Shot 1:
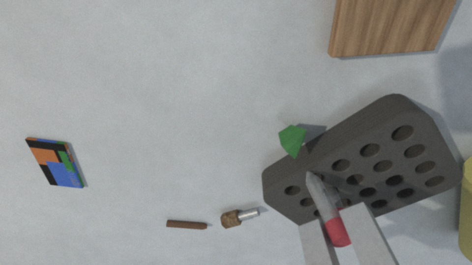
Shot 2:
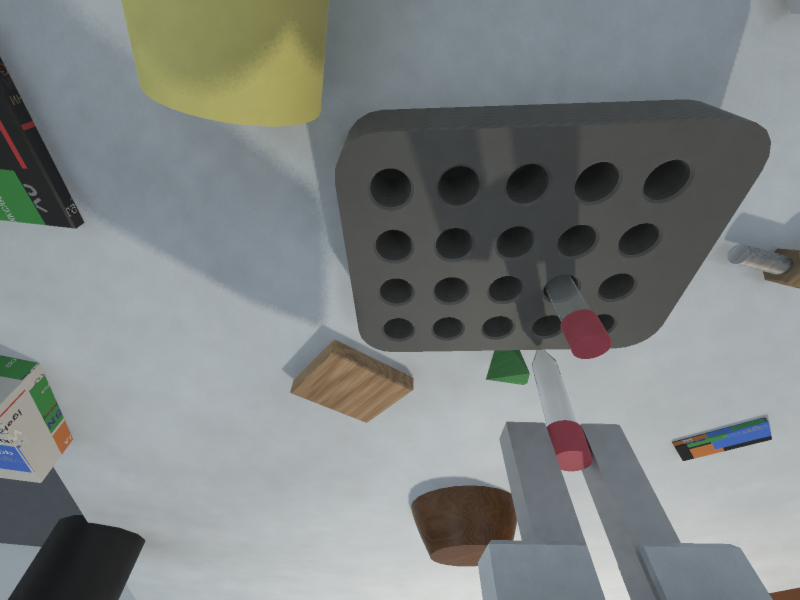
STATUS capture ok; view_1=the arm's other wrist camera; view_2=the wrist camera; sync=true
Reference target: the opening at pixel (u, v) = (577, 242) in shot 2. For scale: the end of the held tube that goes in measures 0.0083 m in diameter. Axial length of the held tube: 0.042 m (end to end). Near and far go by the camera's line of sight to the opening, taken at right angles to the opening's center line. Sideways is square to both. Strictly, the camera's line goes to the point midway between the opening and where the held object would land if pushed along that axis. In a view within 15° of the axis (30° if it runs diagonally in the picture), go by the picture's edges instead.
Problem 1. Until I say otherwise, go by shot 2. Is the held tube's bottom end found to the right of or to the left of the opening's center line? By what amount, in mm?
24 mm left
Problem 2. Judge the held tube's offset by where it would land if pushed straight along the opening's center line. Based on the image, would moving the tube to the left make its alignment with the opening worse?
Yes
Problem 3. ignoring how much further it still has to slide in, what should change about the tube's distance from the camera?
make it closer
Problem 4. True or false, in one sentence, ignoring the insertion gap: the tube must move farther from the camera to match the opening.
False, it must not move farther from the camera.
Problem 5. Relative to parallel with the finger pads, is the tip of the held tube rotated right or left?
Right
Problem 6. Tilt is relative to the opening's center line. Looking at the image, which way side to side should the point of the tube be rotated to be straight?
Left
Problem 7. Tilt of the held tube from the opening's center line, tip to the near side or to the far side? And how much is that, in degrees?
8° to the far side
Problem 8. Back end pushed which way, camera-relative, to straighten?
Away from the camera.
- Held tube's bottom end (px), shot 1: (308, 172)
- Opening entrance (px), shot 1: (343, 203)
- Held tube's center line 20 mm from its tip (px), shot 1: (322, 200)
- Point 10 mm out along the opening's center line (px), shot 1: (348, 217)
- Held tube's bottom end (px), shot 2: (539, 349)
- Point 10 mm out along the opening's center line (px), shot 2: (591, 263)
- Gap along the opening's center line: 1 mm
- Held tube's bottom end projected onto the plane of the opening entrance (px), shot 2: (538, 346)
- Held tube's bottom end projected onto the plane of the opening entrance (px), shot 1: (307, 170)
